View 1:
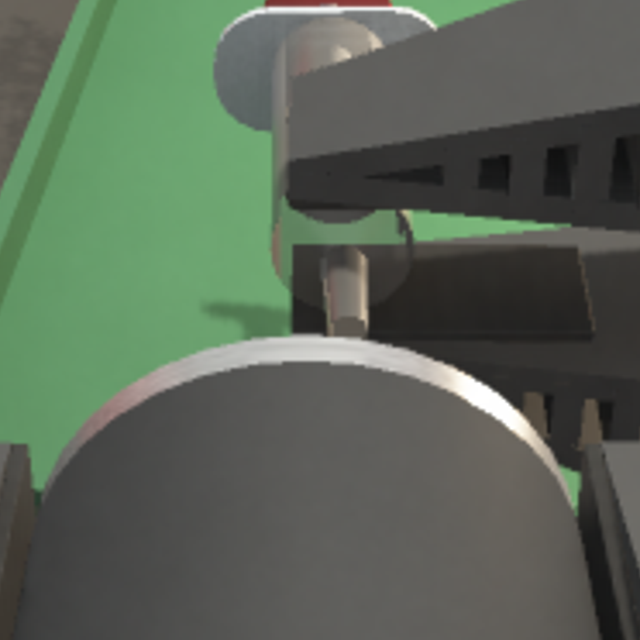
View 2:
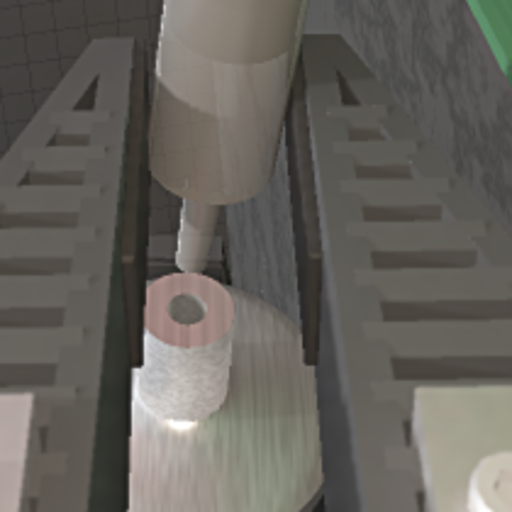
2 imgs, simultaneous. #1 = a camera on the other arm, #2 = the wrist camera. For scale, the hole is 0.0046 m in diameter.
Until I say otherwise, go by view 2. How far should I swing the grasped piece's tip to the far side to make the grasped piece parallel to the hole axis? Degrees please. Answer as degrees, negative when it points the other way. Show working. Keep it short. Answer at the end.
Tip at (191, 262)
30 mm back along its center line: (229, 42)
If it were straight, that would be at (205, 43)
The difference has a component of 3.1 px to the far side
At about 6.43 px/mm, that's 3.1 / 6.43 = 0.5 mm
Its tail end leans asin(0.5 / 30) = 1° that way, so its tip points to the near side
So: 1

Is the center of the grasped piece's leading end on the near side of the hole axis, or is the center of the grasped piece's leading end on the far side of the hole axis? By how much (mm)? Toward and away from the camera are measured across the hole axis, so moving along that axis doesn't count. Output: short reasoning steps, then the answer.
View 2: tip at (191, 262), hole at (187, 309)
View 1: tip at (348, 332), hole at (306, 415)
Let g be the gap along the axis, d the offset away from view 2's camera, and s the offset to the right in view 2
s ≈ 0.2 mm
In view 2 it looks 4.9 mm out along the axis: 0.65 g + 0.76 d = 4.9
In view 1 it looks 3.6 mm across the axis (right is positive): -1.0 d + 0.05 s = 3.6
Solving: g = 11.7 mm, d = -3.6 mm
So: 3.6 mm to the near side

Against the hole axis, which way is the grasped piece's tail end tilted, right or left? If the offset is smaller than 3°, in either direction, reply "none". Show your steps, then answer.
Tip at (191, 262)
30 mm back along its center line: (229, 42)
If it were straight, that would be at (205, 43)
The difference has a component of 23.9 px right
At about 10.41 px/mm, that's 23.9 / 10.41 = 2.3 mm
Its tail end leans asin(2.3 / 30) = 4° that way, so its tip points left
So: Right

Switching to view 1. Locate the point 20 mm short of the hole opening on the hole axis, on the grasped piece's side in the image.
(306, 279)

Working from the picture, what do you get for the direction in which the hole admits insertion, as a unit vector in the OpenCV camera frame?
[0.00, 0.55, -0.84]

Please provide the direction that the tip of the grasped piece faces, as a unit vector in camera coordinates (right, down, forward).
[0.01, 0.48, -0.88]

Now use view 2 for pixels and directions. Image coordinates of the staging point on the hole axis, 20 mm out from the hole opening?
(194, 182)

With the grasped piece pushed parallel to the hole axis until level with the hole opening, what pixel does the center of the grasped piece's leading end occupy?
(187, 334)

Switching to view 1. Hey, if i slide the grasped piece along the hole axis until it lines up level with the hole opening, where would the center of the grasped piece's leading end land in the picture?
(350, 416)

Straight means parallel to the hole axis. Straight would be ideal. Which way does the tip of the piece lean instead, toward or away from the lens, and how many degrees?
Toward the lens, 4°

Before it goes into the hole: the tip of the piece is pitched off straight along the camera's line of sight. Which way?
Toward the lens
